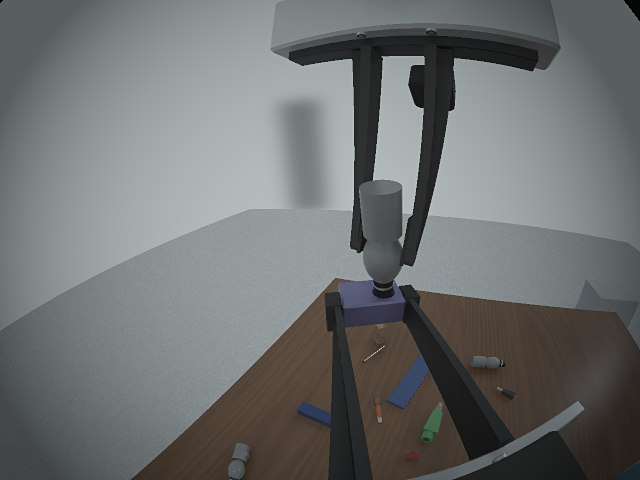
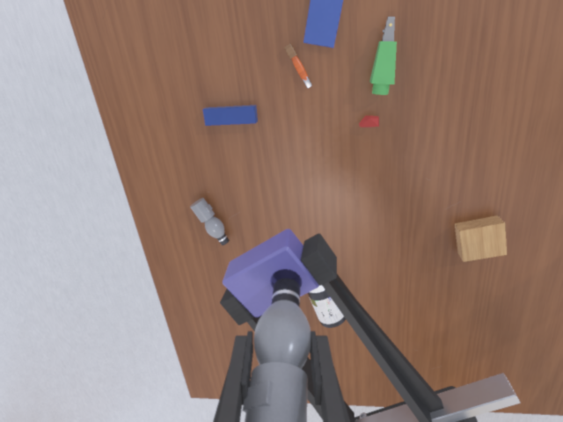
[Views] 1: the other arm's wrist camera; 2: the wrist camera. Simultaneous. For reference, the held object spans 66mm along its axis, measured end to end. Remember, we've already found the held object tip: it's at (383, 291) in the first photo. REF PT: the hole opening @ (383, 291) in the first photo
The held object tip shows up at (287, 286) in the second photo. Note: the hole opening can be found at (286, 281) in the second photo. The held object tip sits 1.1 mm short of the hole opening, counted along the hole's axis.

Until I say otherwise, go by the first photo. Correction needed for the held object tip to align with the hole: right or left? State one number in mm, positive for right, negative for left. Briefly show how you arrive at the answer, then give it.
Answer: Tip at (383, 291), hole at (383, 291)
Gap along the axis ≈ 1.1 mm
Pushed straight in, it lands at (383, 293)
Its miss has a component of 0.2 px left
Scale that way ≈ 1.63 px/mm
Offset = 0.2 / 1.63 = 0.1 mm
=> 0.1

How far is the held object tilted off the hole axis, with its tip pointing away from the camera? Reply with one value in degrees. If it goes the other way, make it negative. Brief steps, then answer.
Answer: Tip at (383, 291)
50 mm back along its center line: (382, 216)
If it were straight, that would be at (387, 211)
The difference has a component of 4.7 px towards the camera
At about 0.59 px/mm, that's 4.7 / 0.59 = 8.0 mm
Its back end leans asin(8.0 / 50) = 9° that way, so its tip points away from the camera
=> 9

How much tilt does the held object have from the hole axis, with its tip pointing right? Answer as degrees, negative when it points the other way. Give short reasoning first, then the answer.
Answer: Tip at (383, 291)
50 mm back along its center line: (382, 216)
If it were straight, that would be at (387, 211)
The difference has a component of 5.2 px left
At about 1.98 px/mm, that's 5.2 / 1.98 = 2.6 mm
Its back end leans asin(2.6 / 50) = 3° that way, so its tip points right
=> 3

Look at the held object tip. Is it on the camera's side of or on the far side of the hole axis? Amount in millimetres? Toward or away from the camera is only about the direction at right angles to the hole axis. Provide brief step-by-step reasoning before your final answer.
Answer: The first photo: tip at (383, 291), hole at (383, 291)
The second photo: tip at (287, 286), hole at (286, 281)
Let g be the gap along the axis, d the offset away from the first photo's camera, and s the offset to the right in the first photo
s ≈ -0.1 mm
In the first photo it looks -0.3 mm out along the axis: 0.82 g + 0.57 d = -0.3
In the second photo it looks 2.2 mm out along the axis: 0.64 g - 0.71 d - 0.3 s = 2.2
Solving: g = 1.1 mm, d = -2.1 mm
=> camera's side, 2.1 mm

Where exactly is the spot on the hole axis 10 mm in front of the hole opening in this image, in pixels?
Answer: (384, 277)

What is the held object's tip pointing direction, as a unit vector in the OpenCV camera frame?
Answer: [0.17, 0.82, 0.55]

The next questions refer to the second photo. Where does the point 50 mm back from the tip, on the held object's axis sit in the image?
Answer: (277, 402)

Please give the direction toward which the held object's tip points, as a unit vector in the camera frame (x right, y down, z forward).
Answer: [0.08, -0.61, 0.79]

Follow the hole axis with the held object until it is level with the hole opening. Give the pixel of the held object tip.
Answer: (287, 285)

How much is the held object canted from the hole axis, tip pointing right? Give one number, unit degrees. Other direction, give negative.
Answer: -1
